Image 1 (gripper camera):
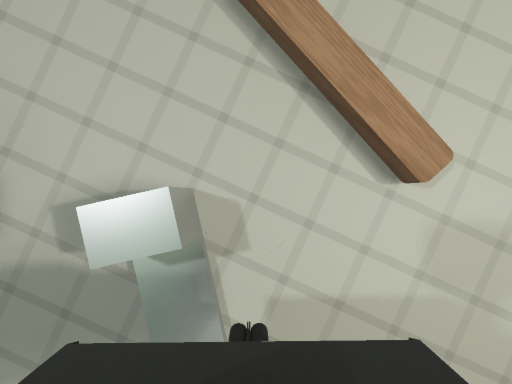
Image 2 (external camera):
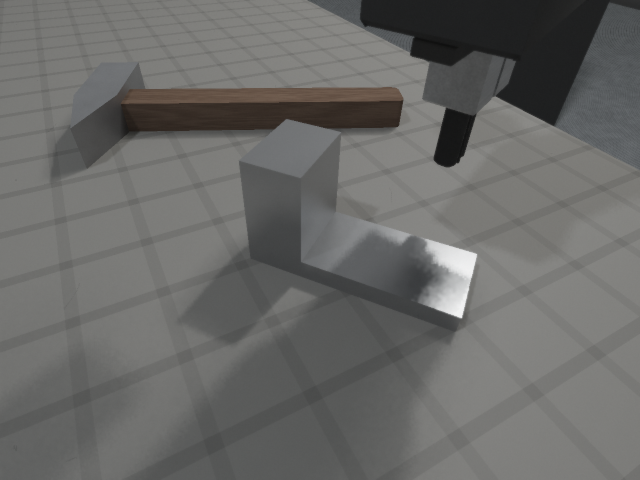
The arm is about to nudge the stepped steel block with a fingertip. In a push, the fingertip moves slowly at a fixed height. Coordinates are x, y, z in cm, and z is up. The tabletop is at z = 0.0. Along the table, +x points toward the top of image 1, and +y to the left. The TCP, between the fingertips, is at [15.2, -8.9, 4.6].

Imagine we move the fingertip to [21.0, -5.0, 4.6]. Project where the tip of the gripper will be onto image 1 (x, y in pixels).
[170, 213]

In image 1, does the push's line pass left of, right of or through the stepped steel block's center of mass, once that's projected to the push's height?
Right of it

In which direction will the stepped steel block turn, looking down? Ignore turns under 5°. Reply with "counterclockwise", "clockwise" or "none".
counterclockwise
